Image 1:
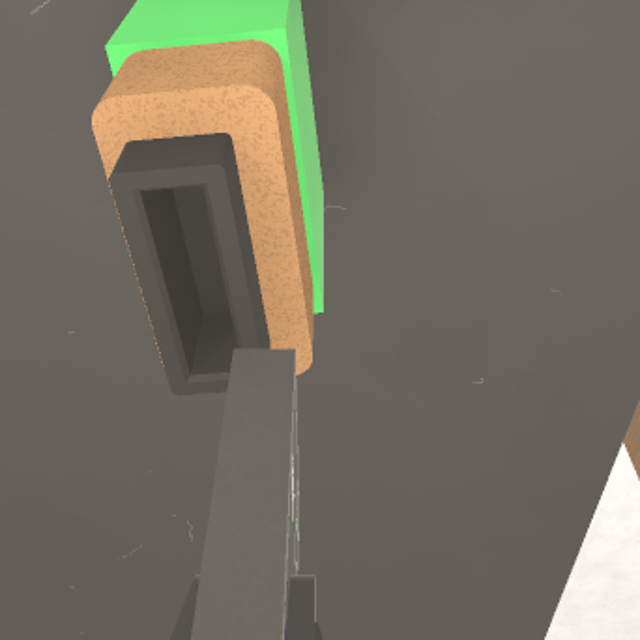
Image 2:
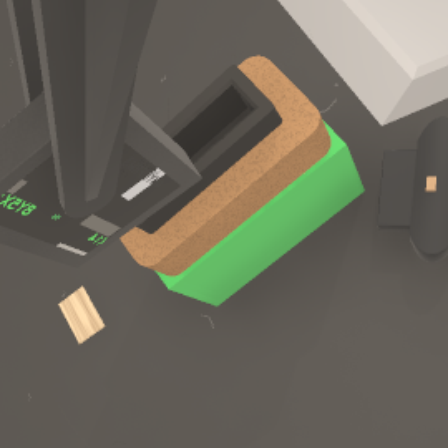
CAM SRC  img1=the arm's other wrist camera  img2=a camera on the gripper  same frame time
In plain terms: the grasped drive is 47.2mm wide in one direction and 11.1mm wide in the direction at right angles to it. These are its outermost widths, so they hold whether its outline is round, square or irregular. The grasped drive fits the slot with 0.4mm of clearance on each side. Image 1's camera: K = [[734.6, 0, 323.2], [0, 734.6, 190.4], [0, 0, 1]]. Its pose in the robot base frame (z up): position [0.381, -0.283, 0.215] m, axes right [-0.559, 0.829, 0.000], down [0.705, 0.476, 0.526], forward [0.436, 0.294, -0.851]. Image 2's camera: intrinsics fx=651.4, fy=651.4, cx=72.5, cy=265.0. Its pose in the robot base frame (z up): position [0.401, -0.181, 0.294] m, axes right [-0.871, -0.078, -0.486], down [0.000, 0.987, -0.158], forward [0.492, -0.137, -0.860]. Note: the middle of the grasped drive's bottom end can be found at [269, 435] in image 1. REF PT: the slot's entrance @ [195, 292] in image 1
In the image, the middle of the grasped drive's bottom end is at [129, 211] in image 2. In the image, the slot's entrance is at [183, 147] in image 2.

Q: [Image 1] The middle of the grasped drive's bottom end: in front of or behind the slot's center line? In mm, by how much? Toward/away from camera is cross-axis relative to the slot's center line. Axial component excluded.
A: 19.3 mm behind
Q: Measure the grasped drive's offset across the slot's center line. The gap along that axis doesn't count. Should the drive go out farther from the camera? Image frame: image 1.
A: No
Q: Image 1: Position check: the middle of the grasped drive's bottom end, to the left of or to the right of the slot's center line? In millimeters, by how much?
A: 18.8 mm right
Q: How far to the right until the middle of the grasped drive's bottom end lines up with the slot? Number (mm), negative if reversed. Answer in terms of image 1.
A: -18.8
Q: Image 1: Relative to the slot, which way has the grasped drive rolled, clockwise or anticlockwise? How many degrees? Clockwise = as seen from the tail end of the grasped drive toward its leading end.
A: 6° clockwise
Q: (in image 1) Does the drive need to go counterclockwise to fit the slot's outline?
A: Yes
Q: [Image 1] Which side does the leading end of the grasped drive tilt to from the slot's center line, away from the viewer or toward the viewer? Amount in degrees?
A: 0°
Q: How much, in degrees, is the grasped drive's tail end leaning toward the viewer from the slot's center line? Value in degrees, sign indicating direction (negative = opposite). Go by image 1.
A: 0
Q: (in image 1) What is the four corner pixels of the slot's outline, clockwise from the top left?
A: [138, 194], [201, 188], [243, 374], [189, 378]
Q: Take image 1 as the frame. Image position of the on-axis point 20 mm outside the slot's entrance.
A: [178, 364]
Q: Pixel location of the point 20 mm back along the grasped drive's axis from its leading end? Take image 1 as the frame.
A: [262, 528]
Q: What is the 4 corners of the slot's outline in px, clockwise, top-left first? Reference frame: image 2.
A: [120, 183], [230, 83], [253, 107], [138, 208]
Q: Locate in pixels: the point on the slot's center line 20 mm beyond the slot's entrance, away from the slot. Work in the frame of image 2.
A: [161, 126]
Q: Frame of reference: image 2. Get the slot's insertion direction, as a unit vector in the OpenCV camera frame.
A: [0.49, 0.16, 0.86]
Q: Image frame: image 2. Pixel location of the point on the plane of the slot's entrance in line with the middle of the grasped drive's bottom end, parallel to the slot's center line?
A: [151, 223]
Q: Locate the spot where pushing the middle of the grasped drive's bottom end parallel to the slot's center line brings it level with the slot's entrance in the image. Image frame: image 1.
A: [274, 371]
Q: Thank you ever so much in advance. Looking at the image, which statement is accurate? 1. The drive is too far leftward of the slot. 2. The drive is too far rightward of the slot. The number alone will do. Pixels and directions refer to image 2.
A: 1
